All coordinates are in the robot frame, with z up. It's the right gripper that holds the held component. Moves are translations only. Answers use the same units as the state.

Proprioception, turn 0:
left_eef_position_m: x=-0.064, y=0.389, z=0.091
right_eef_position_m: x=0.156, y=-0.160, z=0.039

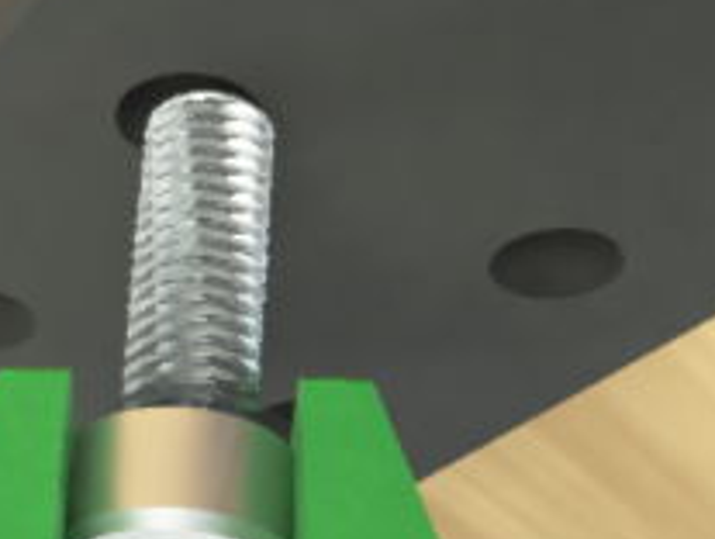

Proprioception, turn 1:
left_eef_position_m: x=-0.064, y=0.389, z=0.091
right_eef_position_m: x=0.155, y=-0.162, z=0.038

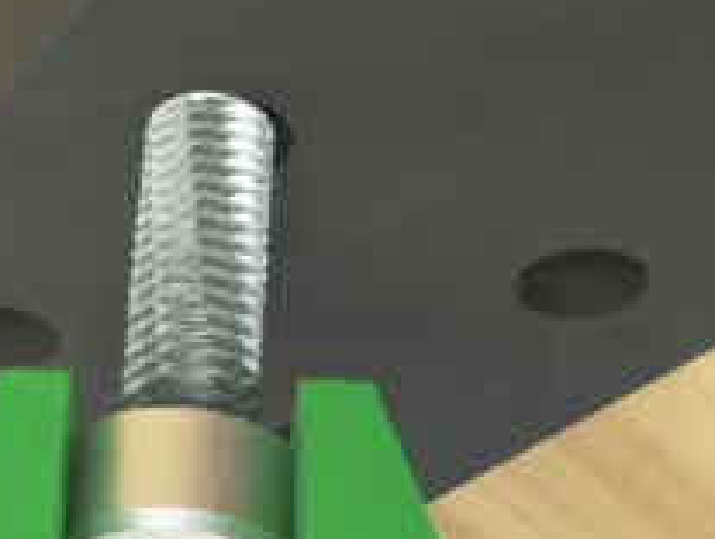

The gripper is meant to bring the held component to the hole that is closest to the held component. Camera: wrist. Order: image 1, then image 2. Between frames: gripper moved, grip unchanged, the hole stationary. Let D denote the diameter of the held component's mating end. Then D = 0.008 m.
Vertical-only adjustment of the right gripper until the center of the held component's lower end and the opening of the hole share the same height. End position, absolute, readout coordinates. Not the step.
x=0.155, y=-0.162, z=0.038
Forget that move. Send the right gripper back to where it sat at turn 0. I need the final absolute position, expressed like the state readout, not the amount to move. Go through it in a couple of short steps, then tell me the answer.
Now at x=0.155, y=-0.162, z=0.038
Move by x=0.001, y=0.002, z=0.001
x: 0.155 + 0.001 = 0.156
y: -0.162 + 0.002 = -0.160
z: 0.038 + 0.001 = 0.039
=> x=0.156, y=-0.160, z=0.039
